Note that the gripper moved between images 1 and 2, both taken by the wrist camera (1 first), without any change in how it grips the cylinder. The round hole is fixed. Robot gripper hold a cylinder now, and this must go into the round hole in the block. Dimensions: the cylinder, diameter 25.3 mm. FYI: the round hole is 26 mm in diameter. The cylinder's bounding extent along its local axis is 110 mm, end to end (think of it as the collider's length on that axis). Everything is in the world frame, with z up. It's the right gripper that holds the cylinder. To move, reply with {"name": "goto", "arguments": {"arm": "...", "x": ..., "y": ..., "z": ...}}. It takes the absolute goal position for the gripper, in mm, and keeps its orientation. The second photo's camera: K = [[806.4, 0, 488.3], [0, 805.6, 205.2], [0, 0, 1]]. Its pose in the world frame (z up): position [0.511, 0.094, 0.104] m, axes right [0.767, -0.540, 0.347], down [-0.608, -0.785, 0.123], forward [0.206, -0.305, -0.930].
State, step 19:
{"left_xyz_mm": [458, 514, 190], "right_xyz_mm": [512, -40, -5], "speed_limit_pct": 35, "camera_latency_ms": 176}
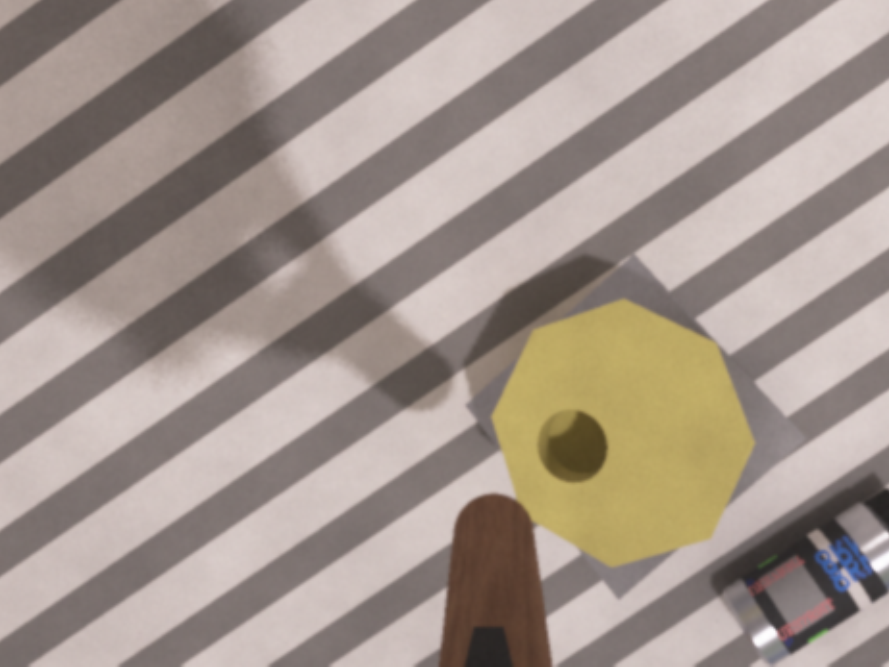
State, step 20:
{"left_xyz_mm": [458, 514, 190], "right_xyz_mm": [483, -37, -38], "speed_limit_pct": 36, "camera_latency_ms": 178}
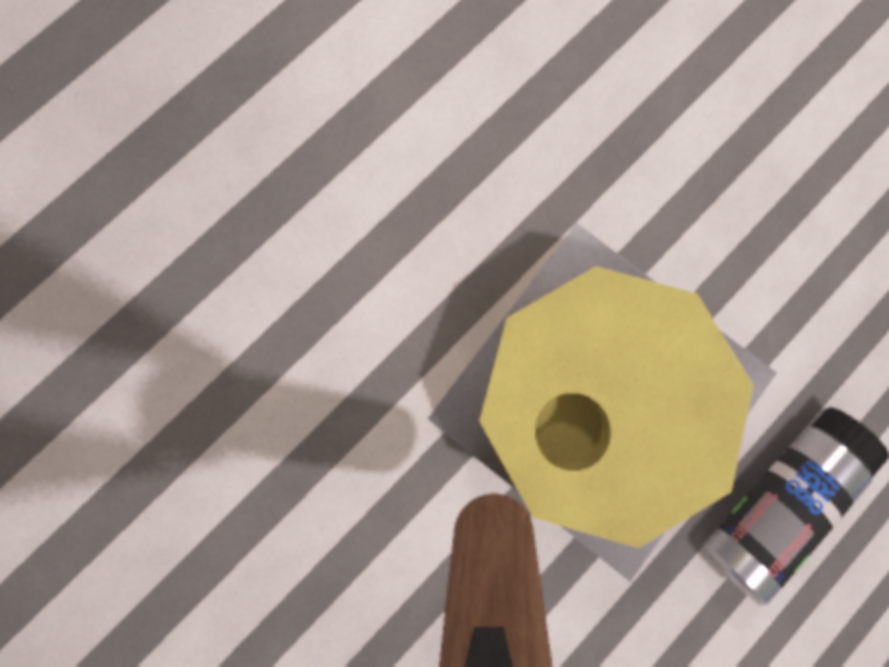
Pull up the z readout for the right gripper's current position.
-38

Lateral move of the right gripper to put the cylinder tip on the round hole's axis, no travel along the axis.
{"name": "goto", "arguments": {"arm": "right", "x": 522, "y": -31, "z": -36}}

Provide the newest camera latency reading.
178 ms
